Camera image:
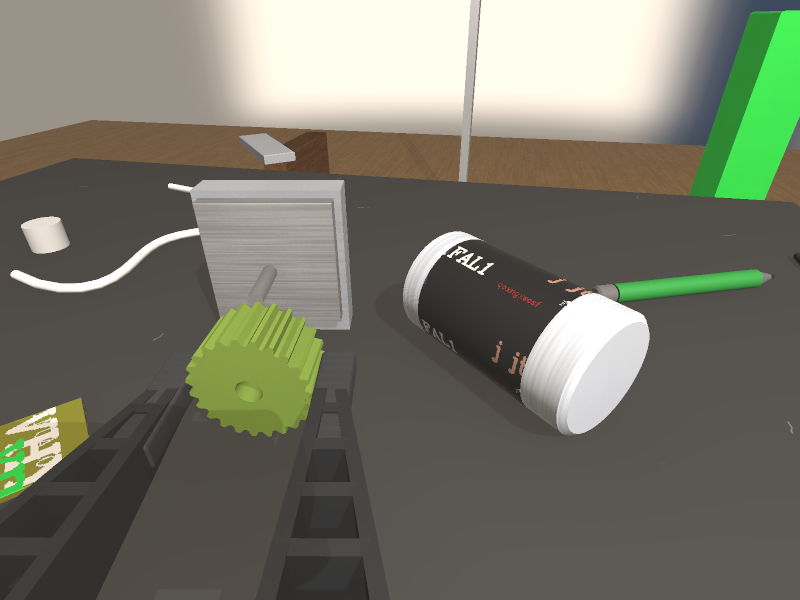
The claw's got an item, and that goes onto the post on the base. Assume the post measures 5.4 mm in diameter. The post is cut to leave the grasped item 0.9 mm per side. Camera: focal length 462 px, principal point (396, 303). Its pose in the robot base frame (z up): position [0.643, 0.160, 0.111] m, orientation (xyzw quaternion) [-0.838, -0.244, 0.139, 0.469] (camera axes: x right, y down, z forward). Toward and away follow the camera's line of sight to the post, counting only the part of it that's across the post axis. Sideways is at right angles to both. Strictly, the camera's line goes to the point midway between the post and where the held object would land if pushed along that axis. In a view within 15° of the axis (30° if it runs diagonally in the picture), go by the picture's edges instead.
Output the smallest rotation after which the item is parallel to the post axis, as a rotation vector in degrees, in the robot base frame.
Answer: [0, 0, 3]
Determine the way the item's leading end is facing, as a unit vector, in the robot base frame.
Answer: [-0.48, 0.88, 0.00]
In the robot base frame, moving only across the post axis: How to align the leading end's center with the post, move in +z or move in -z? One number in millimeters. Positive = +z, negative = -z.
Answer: 0.5
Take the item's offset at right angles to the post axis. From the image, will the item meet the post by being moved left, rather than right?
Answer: Yes
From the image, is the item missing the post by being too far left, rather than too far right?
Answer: No
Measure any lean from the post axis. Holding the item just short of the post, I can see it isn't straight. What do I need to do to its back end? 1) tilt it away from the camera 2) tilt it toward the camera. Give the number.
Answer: 2
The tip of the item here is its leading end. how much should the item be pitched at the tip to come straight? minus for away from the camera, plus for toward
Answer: -1.8°
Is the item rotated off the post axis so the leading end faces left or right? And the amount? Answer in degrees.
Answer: Right, 2.9°
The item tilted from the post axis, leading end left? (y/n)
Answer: No
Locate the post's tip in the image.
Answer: (254, 300)
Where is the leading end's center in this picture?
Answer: (269, 350)
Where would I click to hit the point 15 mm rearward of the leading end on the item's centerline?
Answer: (252, 385)
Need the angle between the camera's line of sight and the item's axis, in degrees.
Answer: 41.8°
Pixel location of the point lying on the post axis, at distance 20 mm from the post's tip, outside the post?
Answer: (236, 334)
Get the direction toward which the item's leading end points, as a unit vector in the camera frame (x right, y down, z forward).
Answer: [0.07, -0.52, 0.85]
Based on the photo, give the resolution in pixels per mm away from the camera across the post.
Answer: 2.4
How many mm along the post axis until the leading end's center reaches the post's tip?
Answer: 26.8 mm
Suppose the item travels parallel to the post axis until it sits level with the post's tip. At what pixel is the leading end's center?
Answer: (289, 301)
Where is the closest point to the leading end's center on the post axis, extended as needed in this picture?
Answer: (229, 348)
